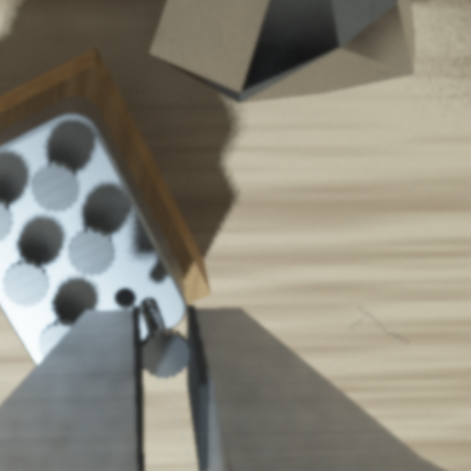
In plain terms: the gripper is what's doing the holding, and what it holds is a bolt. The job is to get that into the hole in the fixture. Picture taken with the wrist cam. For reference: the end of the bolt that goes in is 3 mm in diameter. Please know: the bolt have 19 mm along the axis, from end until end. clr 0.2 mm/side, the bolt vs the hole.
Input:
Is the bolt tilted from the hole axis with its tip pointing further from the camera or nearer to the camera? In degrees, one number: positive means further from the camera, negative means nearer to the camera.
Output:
-0.6
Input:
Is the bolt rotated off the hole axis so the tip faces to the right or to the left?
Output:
Left
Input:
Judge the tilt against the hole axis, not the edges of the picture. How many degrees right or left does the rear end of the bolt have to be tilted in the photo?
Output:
6.0° left.
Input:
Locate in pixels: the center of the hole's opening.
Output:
(125, 298)
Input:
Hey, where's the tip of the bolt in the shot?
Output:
(148, 304)
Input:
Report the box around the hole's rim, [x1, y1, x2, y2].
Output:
[114, 288, 135, 307]
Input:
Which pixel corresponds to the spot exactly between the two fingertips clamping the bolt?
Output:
(163, 345)
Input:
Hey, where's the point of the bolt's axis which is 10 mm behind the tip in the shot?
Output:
(157, 330)
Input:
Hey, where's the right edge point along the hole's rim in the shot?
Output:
(135, 297)
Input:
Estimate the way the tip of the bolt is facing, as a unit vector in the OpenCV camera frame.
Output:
[-0.15, -0.42, 0.90]
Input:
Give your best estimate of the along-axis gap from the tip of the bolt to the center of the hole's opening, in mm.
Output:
4.3
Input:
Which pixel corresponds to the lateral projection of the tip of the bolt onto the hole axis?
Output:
(125, 308)
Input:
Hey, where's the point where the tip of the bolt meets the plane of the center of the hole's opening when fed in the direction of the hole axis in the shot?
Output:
(147, 294)
